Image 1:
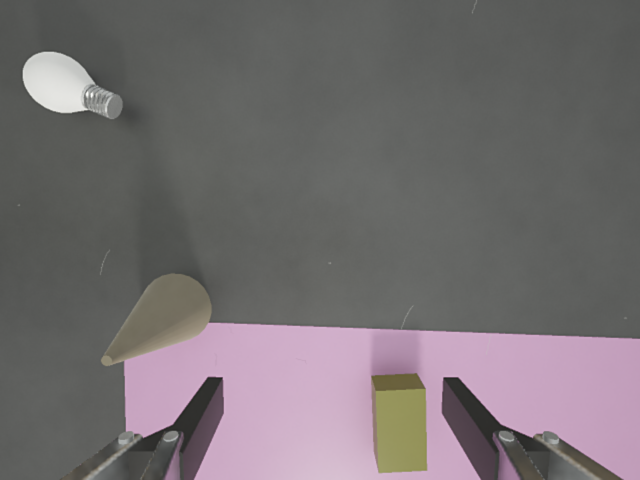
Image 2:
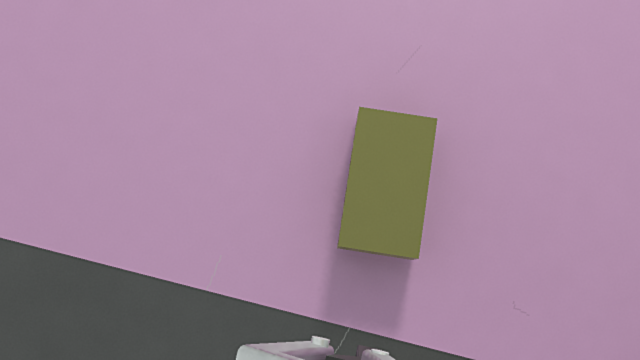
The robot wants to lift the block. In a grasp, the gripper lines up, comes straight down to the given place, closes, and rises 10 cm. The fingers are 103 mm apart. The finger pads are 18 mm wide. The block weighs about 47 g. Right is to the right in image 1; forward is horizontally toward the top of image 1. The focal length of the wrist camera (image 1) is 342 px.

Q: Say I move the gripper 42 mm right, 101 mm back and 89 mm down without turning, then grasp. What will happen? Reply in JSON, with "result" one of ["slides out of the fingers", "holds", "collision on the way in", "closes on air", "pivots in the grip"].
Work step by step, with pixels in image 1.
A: Open fingertips: (314, 454) and (449, 454)
Their height above the table: 13 mm
Way in: clear.
The fingers overlap it by 10 mm from their tips.
Width at the pads: 37 mm
Once gripped, the pads press on it head-on.
Weight: about 47 g
Center of mass: (398, 421), 27 mm horizontally from the middle of where it's gripped
The pads can hold that.
Answer: {"result": "holds"}

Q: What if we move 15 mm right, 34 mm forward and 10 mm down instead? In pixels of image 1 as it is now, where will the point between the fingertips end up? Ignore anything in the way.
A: (362, 318)

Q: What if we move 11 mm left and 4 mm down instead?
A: (310, 390)

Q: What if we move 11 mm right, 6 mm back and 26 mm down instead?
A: (350, 377)
